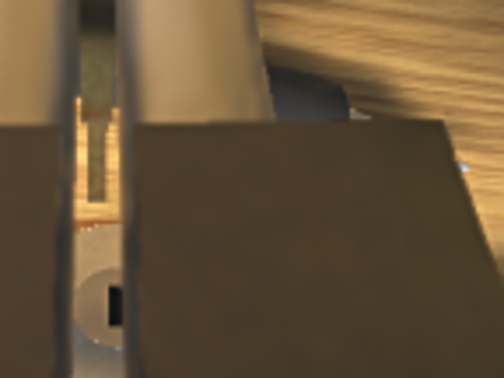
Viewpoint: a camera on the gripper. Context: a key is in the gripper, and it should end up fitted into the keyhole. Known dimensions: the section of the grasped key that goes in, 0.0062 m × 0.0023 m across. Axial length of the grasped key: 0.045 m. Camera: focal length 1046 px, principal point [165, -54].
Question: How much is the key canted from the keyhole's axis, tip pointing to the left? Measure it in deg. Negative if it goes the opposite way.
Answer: 0

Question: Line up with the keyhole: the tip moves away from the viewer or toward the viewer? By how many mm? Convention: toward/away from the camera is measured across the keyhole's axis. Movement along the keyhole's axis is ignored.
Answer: toward, 3 mm

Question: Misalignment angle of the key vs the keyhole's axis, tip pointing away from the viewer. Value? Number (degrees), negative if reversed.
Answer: 0

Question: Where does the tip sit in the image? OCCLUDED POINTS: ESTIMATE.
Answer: [97, 196]

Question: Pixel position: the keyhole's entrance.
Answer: [118, 305]

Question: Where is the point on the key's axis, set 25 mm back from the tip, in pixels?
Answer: [97, 44]

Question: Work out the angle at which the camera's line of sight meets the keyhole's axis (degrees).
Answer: 35 deg

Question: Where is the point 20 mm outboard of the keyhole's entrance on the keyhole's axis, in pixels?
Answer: [120, 205]

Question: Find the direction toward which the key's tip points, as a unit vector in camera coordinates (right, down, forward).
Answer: [-0.04, 0.81, 0.59]

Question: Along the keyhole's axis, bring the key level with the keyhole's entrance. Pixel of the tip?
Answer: [97, 287]

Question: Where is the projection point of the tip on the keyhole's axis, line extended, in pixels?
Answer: [120, 214]

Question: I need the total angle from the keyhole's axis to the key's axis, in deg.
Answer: 0 deg
